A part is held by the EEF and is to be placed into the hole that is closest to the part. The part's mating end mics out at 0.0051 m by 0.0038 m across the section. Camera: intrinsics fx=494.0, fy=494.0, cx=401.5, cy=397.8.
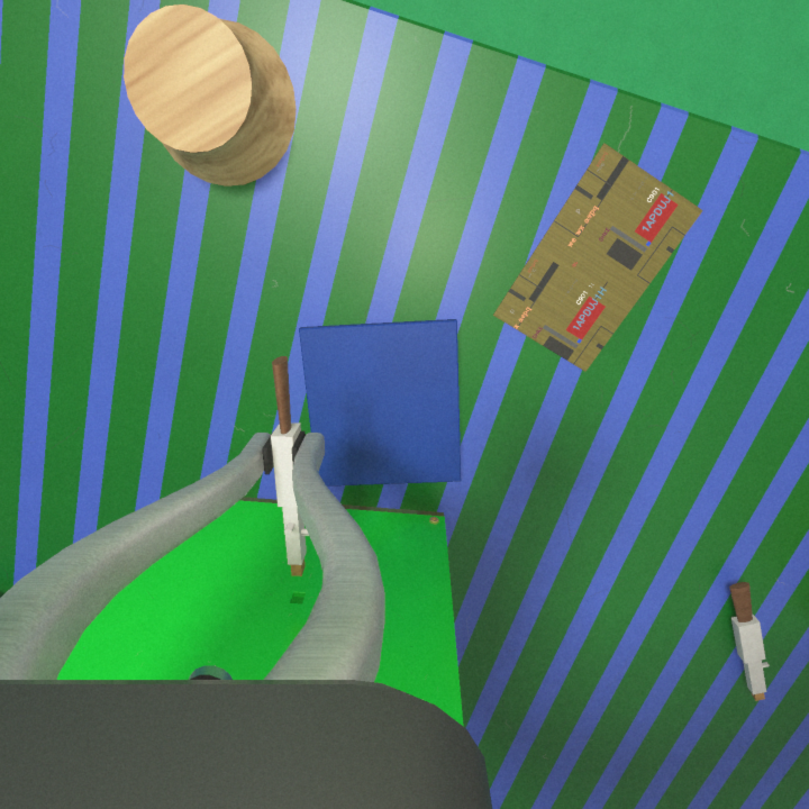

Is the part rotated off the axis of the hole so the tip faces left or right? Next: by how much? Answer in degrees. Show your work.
Tip at (298, 571)
50 mm back along its center line: (287, 449)
If it were straight, that would be at (299, 446)
The difference has a component of 11.4 px left
At about 3.03 px/mm, that's 11.4 / 3.03 = 3.8 mm
Its tail end leans asin(3.8 / 50) = 4° that way, so its tip points right
=> Right, 4°

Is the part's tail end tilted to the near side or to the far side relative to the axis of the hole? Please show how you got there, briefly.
Tip at (298, 571)
50 mm back along its center line: (287, 449)
If it were straight, that would be at (299, 446)
The difference has a component of 2.1 px to the near side
At about 1.18 px/mm, that's 2.1 / 1.18 = 1.8 mm
Its tail end leans asin(1.8 / 50) = 2° that way, so its tip points to the far side
=> Near side

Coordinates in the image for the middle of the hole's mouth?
(297, 597)

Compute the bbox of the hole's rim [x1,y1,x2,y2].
[289, 591, 305, 603]

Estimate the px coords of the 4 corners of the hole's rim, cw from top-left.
(293, 591), (305, 592), (301, 603), (289, 602)

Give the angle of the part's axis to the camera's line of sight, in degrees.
51°

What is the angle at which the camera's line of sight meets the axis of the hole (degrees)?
51°

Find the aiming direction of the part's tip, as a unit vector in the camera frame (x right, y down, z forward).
[0.00, 0.94, 0.34]

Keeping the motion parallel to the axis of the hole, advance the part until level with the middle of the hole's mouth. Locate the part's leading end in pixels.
(298, 597)

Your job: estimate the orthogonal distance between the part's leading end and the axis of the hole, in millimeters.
0.3 mm
